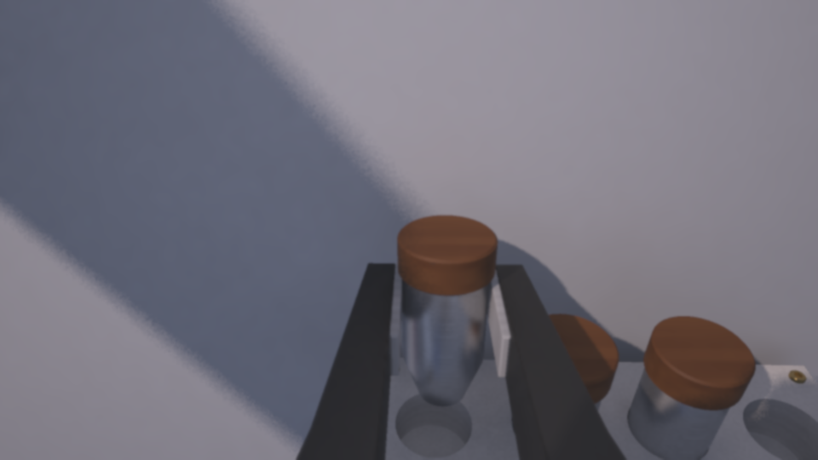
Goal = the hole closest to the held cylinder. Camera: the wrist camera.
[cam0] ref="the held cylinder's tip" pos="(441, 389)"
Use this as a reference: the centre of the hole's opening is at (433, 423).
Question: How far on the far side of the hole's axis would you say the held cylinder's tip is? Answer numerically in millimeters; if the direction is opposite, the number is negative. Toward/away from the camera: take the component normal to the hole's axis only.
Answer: 3

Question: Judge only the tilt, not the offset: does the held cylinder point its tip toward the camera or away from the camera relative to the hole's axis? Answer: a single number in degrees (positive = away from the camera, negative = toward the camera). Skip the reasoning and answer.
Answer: -7
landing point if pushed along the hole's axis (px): (440, 413)
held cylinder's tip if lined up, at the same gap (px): (434, 398)
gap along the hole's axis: 9 mm
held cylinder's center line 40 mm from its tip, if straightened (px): (449, 257)
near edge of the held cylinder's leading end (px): (440, 406)
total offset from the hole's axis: 3 mm
